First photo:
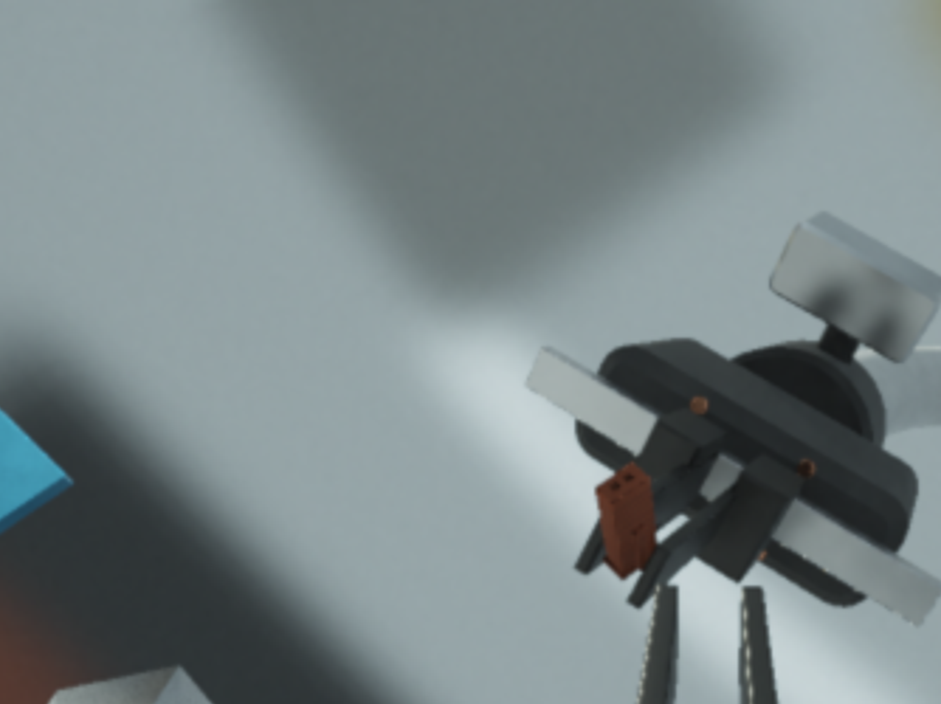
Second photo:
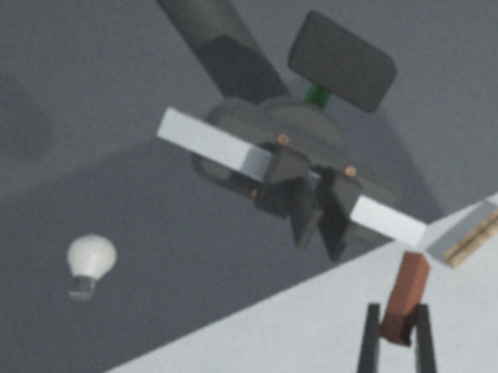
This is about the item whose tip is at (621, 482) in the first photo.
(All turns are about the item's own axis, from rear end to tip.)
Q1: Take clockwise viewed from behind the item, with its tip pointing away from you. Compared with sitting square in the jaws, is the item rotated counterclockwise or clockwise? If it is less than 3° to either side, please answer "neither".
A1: counterclockwise

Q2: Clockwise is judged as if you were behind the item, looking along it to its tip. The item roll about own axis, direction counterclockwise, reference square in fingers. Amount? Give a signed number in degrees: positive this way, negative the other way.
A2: 18.2
